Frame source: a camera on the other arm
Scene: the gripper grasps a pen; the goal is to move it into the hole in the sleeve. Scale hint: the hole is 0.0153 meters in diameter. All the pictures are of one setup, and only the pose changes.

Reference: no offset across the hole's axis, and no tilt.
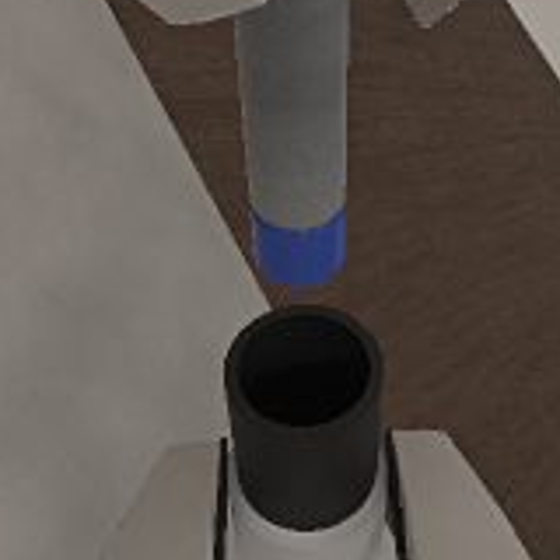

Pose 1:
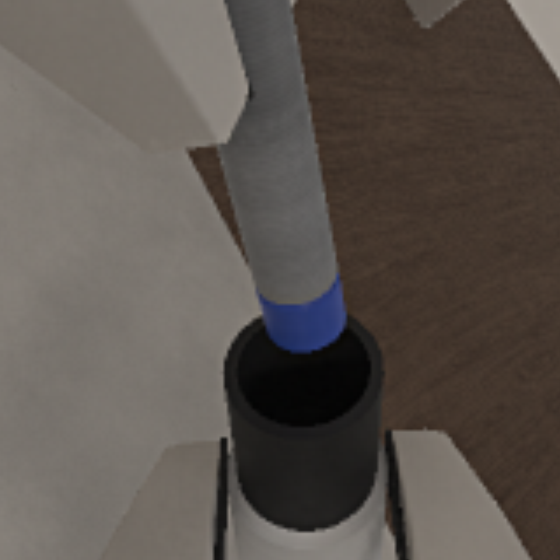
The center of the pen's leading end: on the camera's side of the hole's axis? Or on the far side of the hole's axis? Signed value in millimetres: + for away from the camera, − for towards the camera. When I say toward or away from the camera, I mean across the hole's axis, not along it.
1.8
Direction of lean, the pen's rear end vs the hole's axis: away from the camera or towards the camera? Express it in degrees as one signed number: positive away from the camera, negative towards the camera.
2
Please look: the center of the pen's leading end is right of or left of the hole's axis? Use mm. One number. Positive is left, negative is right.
-0.5
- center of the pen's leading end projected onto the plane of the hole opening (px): (308, 354)

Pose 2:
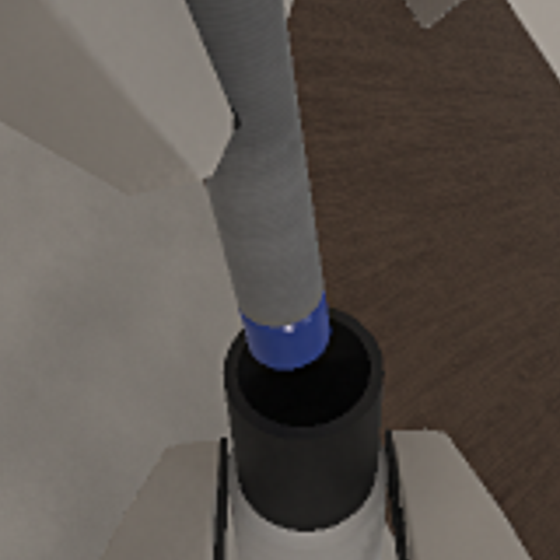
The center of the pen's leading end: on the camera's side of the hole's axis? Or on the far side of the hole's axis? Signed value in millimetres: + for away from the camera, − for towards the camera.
-1.0
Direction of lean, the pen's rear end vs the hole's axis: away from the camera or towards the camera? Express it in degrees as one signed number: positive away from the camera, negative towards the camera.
-3
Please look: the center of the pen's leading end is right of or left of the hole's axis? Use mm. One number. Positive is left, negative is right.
1.4
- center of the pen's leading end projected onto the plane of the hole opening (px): (291, 375)
